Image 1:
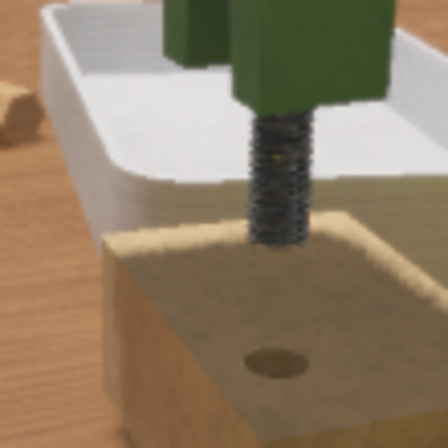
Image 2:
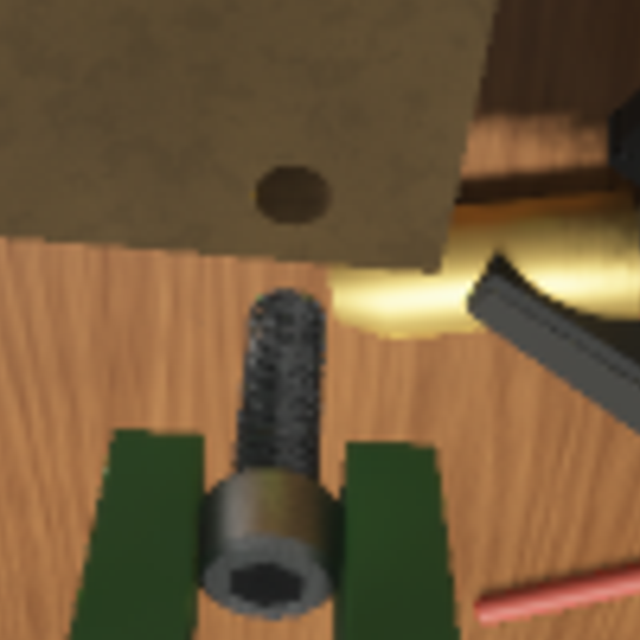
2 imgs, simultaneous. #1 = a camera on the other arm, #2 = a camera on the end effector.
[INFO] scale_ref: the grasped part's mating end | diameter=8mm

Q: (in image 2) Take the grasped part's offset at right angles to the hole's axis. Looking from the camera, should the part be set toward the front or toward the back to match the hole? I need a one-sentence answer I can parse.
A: It should be set toward the front.
